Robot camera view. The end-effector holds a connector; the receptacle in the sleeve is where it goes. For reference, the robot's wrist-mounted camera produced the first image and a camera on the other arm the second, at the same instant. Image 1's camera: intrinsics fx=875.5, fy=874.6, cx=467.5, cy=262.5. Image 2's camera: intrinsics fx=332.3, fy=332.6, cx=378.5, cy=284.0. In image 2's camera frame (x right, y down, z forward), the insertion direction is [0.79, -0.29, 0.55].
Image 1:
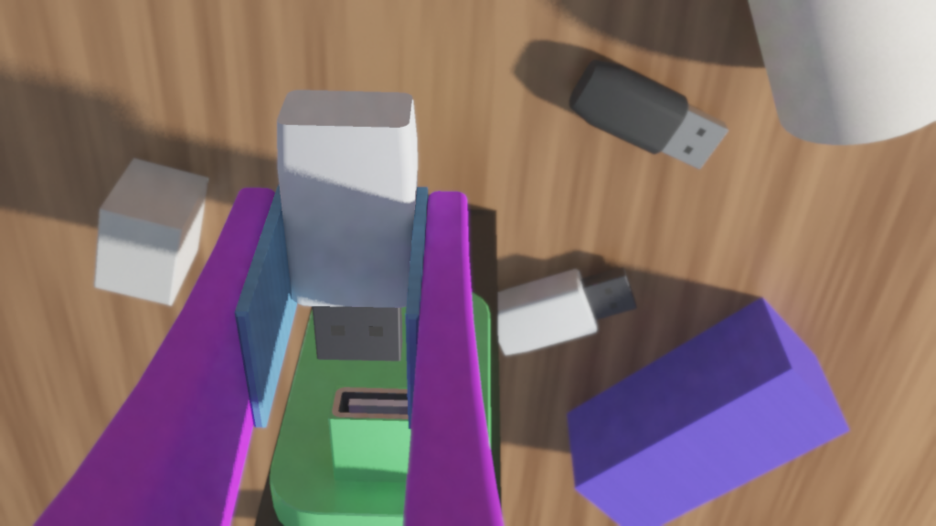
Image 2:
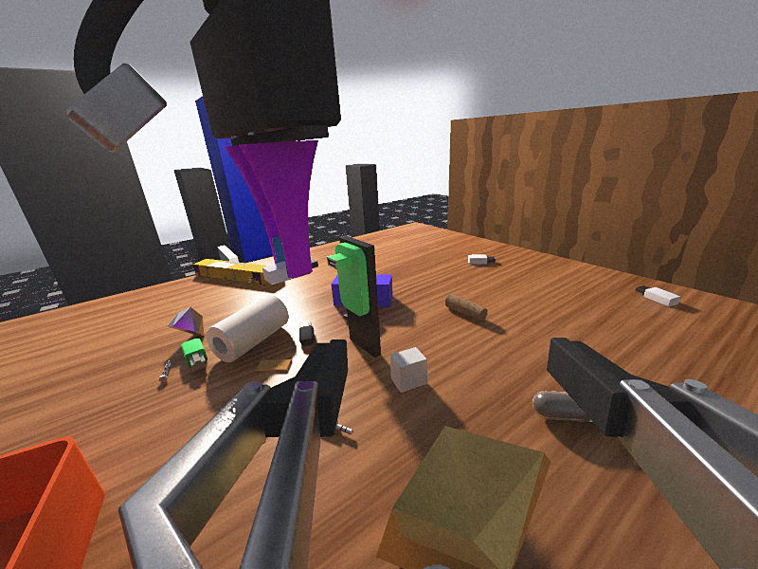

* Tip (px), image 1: (360, 351)
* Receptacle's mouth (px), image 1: (378, 403)
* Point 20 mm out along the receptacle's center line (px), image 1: (373, 305)
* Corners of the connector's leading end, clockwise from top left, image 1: (320, 340), (402, 341), (400, 362), (316, 360)
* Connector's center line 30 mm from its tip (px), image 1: (350, 169)
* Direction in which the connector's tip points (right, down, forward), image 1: [-0.03, 0.82, 0.58]
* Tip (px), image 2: (314, 262)
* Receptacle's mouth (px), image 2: (331, 263)
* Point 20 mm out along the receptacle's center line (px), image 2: (309, 269)
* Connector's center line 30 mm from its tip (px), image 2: (278, 272)
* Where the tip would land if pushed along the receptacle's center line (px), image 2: (332, 257)
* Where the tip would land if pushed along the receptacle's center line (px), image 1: (365, 427)
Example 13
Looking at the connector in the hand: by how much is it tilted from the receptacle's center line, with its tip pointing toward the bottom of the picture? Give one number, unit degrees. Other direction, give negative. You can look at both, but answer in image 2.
0
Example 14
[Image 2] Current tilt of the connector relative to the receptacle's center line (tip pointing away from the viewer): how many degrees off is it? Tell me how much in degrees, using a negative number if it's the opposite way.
0
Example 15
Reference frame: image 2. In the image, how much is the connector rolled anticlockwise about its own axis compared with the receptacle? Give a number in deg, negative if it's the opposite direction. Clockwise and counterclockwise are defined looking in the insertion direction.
1
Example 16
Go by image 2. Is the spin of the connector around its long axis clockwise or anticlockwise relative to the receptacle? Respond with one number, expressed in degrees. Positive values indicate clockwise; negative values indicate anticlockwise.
-1
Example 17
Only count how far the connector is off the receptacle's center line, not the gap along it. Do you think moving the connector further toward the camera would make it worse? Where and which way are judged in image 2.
Yes
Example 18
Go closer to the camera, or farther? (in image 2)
Farther.
